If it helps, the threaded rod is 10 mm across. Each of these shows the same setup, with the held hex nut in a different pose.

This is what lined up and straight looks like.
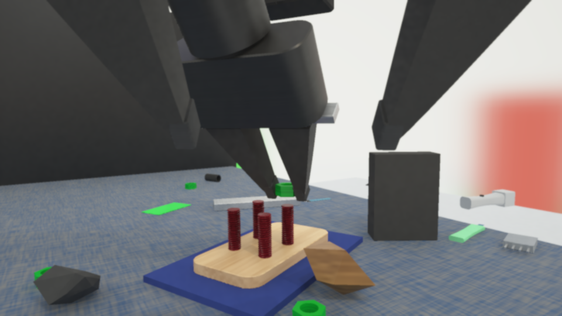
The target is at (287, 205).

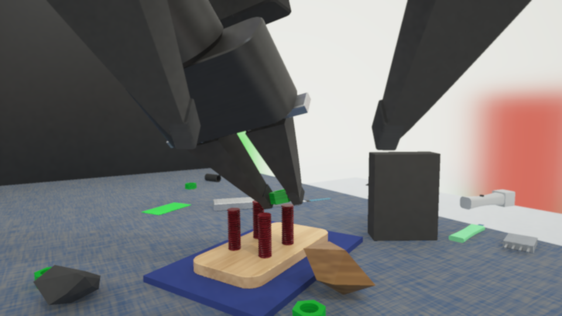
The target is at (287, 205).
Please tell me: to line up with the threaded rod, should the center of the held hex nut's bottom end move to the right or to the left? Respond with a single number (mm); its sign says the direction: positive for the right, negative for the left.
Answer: +3

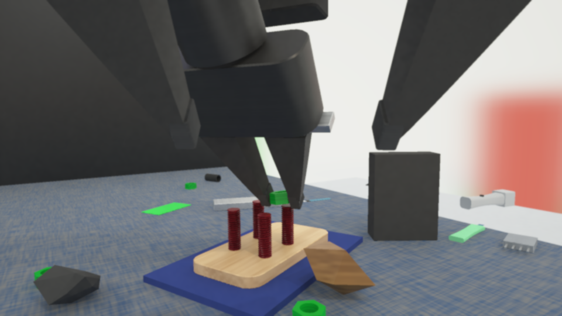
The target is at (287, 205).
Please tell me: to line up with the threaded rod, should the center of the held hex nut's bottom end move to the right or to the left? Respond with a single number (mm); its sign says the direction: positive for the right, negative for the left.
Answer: +4

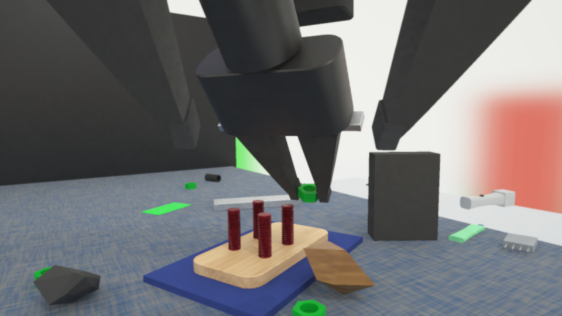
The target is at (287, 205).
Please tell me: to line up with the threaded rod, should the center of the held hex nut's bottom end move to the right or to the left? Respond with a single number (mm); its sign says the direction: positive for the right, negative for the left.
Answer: -17

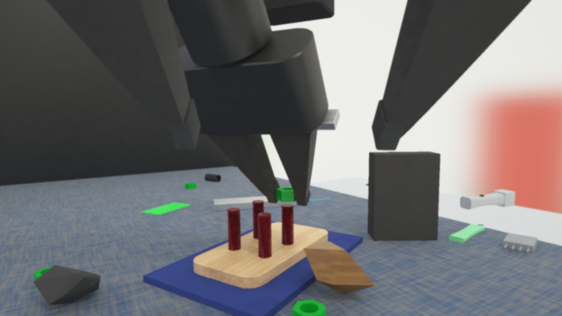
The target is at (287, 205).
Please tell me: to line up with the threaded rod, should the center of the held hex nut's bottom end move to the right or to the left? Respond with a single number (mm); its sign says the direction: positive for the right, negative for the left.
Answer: -1

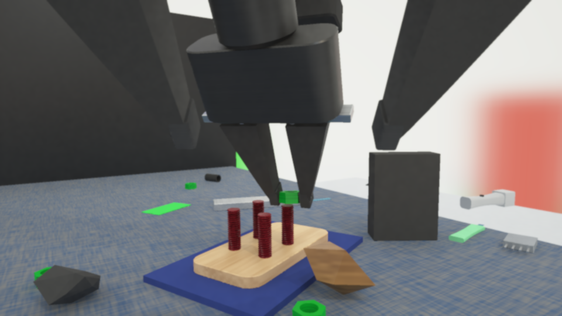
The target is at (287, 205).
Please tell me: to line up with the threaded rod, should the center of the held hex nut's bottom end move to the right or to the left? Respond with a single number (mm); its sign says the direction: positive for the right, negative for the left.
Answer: -3

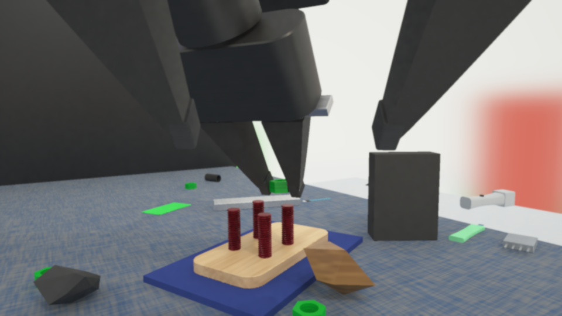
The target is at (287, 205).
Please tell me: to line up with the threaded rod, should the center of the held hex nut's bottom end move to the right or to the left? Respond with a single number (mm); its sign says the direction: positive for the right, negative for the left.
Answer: +4
